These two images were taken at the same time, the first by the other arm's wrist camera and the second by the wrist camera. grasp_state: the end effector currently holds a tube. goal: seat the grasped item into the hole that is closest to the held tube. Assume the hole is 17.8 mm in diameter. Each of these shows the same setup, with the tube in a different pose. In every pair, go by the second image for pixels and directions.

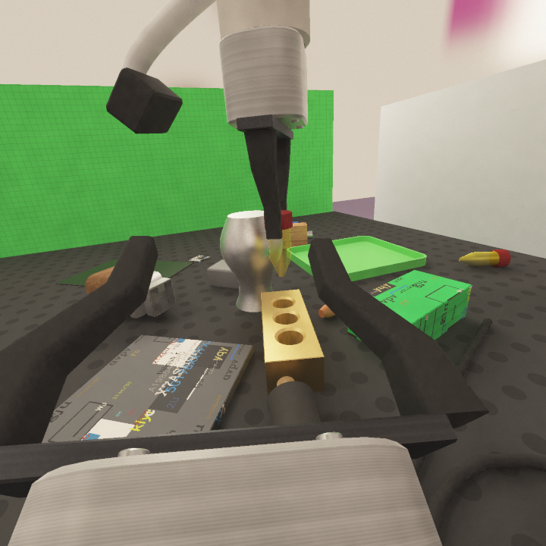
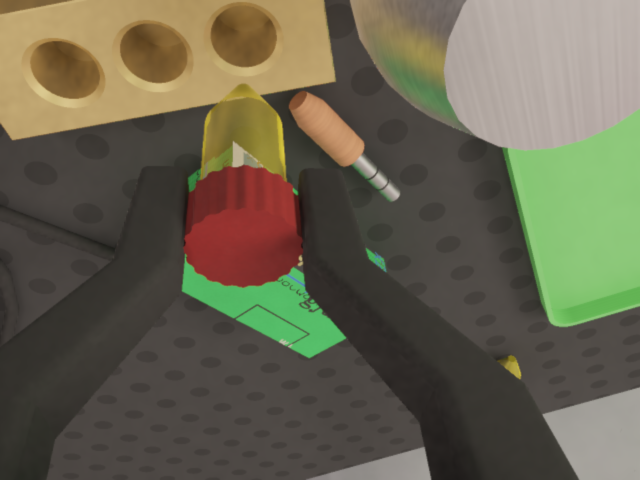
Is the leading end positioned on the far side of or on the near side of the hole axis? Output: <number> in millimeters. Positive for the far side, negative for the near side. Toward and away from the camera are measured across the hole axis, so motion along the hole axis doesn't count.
+0.2

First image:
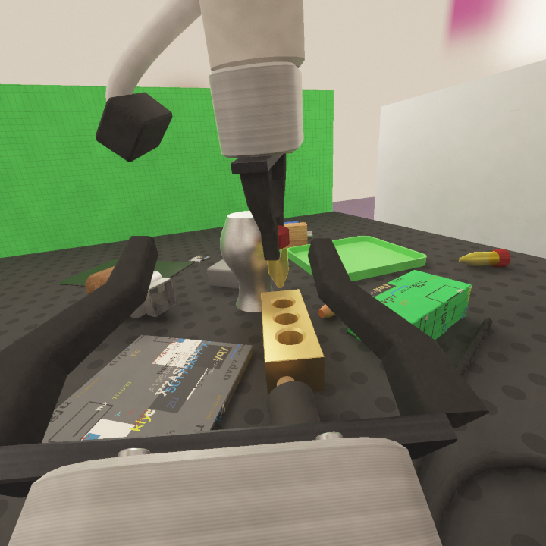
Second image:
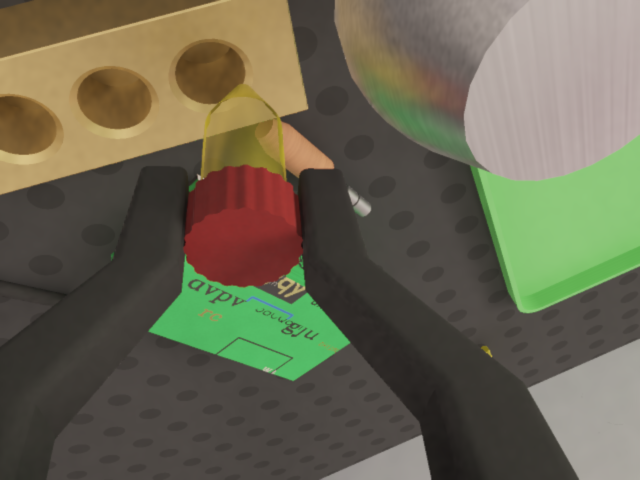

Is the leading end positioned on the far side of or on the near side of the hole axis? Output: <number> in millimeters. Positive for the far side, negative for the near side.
-1.5

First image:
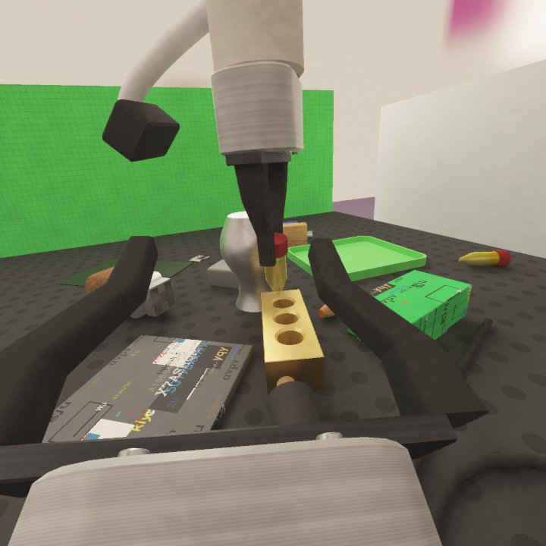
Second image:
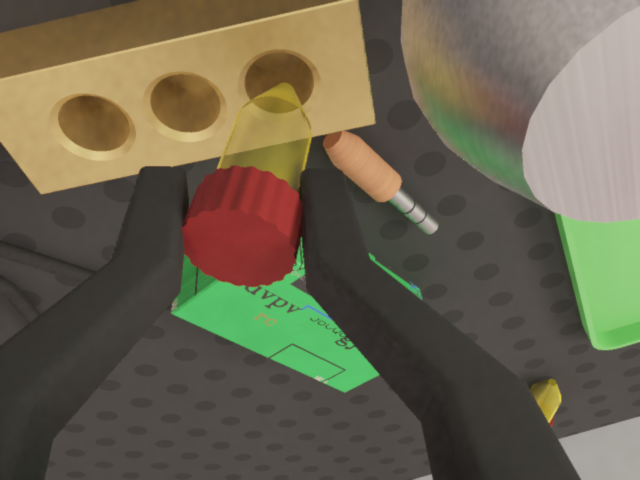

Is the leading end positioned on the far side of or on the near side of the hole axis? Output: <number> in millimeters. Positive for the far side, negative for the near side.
-4.1
